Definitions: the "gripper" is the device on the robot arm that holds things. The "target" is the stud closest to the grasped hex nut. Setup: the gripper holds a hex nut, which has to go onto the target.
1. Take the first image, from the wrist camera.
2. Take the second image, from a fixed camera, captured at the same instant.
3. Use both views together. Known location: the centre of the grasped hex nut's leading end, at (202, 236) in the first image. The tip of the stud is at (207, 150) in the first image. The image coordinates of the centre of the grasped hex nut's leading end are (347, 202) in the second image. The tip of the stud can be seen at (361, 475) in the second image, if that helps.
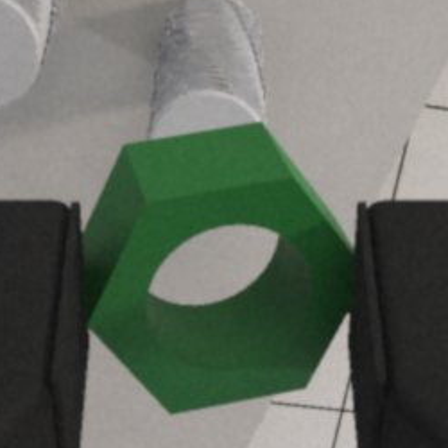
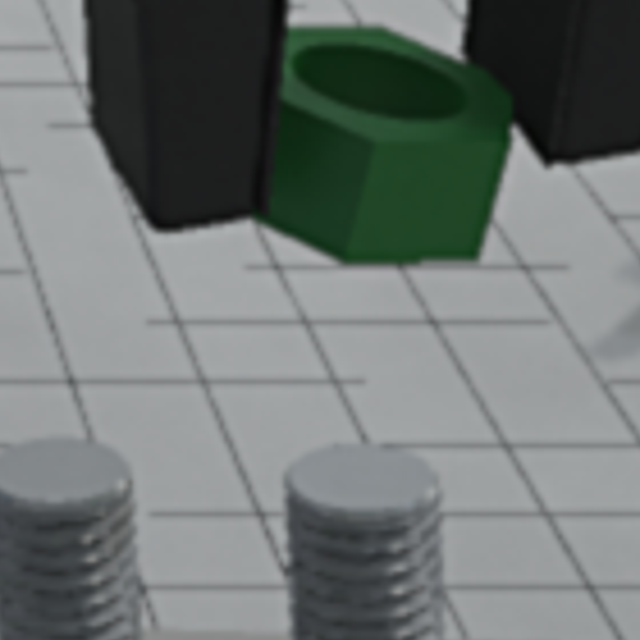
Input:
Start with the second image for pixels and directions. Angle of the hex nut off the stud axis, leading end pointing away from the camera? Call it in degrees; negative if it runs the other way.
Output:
+2
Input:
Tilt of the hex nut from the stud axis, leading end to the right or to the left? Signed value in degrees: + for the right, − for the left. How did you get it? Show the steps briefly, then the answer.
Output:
Leading end at (347, 202)
10 mm back along its center line: (378, 83)
If it were straight, that would be at (342, 78)
The difference has a component of 35.2 px to the right
At about 14.05 px/mm, that's 35.2 / 14.05 = 2.5 mm
Its rear end leans asin(2.5 / 10) = 14° that way, so its leading end points to the left
Final answer: -14
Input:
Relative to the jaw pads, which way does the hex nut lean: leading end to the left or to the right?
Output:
left
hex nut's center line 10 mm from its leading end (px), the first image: (229, 298)
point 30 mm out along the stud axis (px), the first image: (204, 274)
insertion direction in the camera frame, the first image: [0.00, -0.40, 0.92]
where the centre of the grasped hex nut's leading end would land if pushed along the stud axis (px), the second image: (356, 474)
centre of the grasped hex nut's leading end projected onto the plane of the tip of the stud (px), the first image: (205, 147)
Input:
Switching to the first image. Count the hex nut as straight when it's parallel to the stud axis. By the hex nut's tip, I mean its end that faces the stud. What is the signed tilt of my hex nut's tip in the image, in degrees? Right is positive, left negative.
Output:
-13°
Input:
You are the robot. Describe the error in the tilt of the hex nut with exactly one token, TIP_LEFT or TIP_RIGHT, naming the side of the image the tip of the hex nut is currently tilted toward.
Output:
TIP_LEFT
